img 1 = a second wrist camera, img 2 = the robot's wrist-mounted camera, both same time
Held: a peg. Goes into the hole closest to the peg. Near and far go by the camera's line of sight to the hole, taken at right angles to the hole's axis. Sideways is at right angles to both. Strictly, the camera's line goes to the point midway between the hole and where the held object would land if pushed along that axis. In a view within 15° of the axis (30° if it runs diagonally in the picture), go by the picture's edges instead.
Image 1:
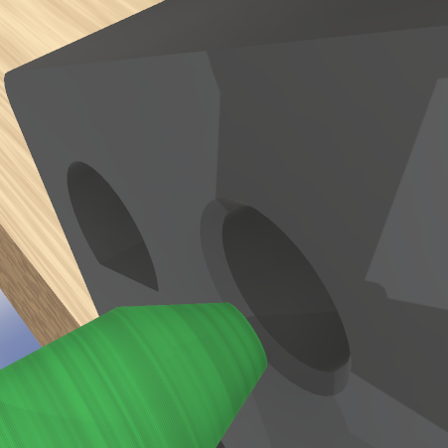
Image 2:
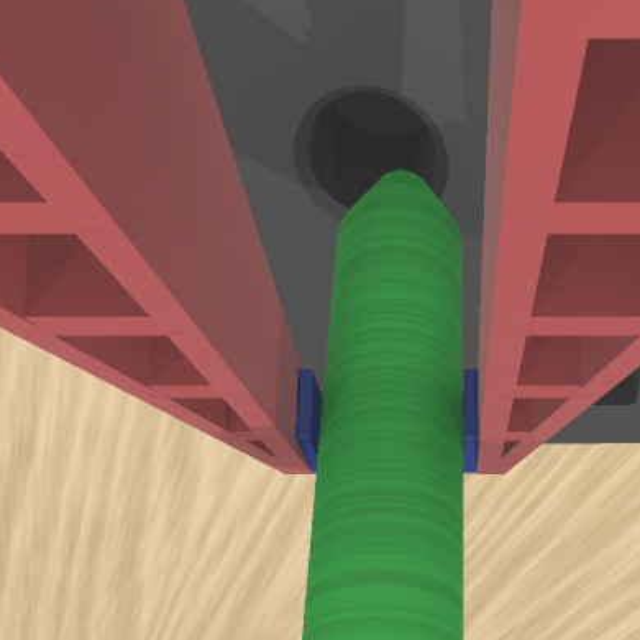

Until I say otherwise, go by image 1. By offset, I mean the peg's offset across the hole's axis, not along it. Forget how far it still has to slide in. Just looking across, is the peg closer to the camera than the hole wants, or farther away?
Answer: farther away
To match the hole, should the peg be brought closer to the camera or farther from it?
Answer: Closer
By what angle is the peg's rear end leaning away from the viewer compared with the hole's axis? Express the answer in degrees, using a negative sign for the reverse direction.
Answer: 6
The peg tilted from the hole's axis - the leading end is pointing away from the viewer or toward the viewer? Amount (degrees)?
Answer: toward, 6 deg
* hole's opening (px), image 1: [267, 296]
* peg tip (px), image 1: [244, 335]
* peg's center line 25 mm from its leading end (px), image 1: [67, 433]
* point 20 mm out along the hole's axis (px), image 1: [127, 377]
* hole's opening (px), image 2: [371, 164]
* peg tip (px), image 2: [402, 193]
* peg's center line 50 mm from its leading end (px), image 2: [392, 433]
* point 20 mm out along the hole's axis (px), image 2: [360, 239]
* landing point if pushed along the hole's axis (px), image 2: [403, 182]
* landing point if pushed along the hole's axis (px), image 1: [263, 324]
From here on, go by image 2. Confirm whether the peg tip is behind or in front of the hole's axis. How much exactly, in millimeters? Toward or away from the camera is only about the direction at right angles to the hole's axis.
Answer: behind, 2.3 mm
